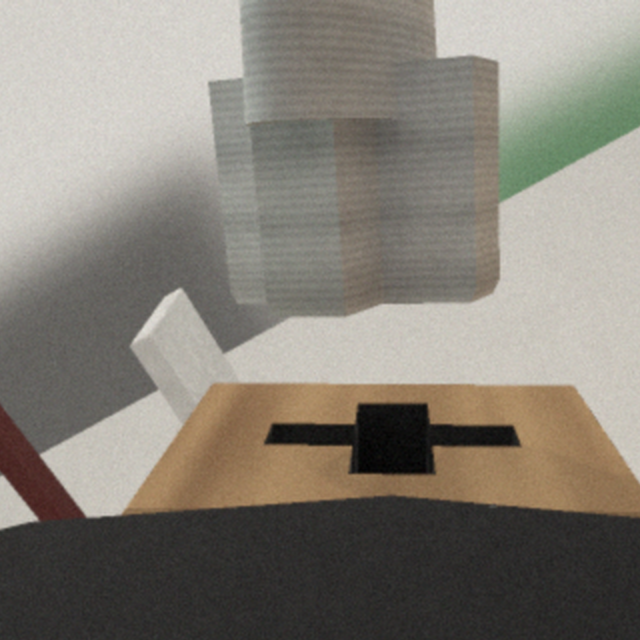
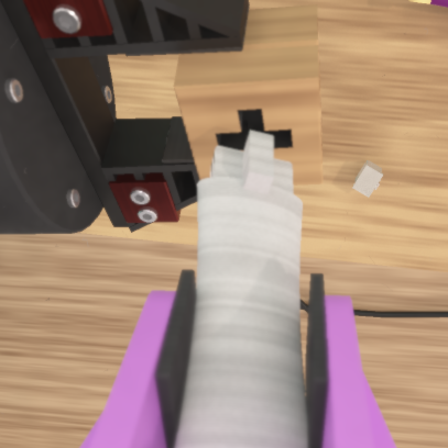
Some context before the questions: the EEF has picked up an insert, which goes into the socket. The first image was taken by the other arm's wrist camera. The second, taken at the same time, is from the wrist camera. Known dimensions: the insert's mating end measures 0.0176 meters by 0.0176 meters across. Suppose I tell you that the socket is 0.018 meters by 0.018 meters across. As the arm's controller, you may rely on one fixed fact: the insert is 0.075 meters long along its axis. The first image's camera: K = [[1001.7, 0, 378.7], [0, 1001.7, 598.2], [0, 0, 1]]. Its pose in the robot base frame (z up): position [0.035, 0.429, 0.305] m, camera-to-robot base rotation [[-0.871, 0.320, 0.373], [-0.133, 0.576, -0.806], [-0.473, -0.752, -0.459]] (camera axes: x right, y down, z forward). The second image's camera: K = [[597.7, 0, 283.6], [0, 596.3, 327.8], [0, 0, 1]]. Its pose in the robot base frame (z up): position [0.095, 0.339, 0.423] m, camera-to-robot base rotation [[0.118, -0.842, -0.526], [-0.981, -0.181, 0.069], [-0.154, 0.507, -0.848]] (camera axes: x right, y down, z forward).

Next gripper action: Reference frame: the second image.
Tilt the insert's tail end 4° away from the viewer, pivoting on its tip. Turn it 22° anticlockwise, as seen from its tail end. Move the insert 2.0 mm away from the viewer. Then slide it straight in.
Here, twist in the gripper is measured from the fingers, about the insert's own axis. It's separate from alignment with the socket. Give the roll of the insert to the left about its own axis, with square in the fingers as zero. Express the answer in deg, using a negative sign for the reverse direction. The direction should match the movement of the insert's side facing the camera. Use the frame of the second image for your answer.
-16
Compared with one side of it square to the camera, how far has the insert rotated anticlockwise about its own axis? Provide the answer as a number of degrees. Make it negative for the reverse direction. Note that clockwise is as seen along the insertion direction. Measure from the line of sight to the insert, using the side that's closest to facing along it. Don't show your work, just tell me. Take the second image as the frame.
-13
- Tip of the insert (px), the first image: (363, 298)
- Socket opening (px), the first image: (392, 434)
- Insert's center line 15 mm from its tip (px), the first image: (349, 48)
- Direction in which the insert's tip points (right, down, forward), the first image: [0.05, 0.92, 0.39]
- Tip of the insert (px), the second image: (251, 162)
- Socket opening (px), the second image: (254, 140)
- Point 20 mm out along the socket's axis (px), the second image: (250, 203)
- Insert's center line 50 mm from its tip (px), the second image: (247, 347)
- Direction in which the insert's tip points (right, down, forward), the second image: [-0.02, -0.82, 0.57]
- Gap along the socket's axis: 9.5 mm
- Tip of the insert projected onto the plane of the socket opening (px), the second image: (253, 133)
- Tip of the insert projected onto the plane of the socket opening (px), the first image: (364, 434)
